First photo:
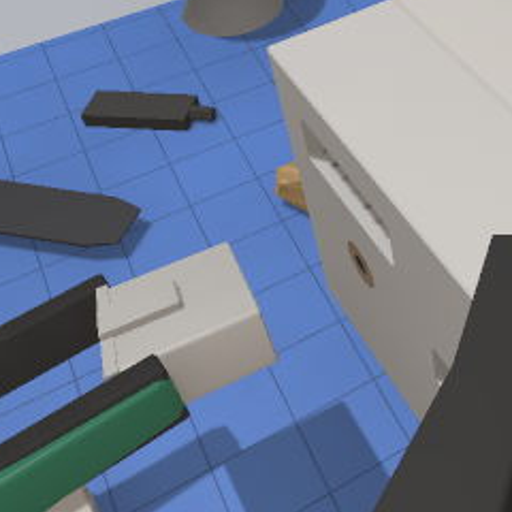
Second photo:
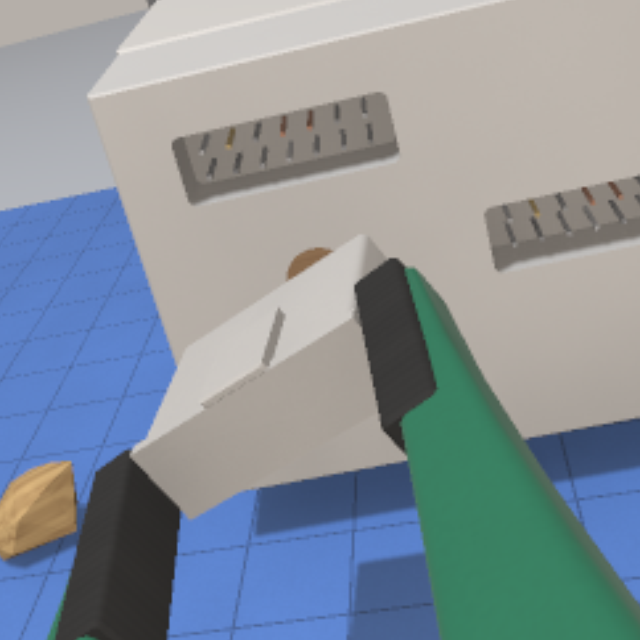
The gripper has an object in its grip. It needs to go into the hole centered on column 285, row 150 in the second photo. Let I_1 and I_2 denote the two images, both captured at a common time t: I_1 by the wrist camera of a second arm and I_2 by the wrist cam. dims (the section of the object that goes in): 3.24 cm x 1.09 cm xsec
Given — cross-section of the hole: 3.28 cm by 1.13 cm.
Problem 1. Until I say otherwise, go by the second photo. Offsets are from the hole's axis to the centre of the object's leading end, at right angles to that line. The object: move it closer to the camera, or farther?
Closer

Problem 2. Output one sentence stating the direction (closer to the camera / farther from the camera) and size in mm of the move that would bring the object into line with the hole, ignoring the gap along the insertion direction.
Move it 17.5 mm closer to the camera.

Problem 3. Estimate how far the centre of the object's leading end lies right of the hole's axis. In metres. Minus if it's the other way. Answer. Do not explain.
0.0034

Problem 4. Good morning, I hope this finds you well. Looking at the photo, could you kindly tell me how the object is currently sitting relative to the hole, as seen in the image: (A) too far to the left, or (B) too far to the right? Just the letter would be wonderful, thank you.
B

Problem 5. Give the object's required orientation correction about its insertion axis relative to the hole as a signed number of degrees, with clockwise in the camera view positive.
25°

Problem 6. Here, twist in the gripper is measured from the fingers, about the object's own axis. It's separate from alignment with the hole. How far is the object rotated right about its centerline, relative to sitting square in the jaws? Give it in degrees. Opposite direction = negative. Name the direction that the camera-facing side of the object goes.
0

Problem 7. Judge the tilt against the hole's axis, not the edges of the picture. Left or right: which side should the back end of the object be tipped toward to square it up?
Right

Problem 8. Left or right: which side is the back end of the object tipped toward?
Left
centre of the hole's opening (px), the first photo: (344, 188)
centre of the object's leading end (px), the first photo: (251, 296)
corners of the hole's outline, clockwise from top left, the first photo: (298, 114), (387, 226), (394, 269), (309, 157)
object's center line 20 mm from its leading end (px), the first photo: (136, 346)
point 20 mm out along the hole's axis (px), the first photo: (236, 242)
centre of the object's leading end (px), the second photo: (294, 321)
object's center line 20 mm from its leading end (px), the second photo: (272, 405)
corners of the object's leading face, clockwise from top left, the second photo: (182, 349), (364, 230), (414, 290), (231, 403)
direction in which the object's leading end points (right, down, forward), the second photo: [0.14, -0.39, 0.91]
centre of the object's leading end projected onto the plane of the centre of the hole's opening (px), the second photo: (298, 258)
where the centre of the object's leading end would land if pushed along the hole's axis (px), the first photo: (352, 243)
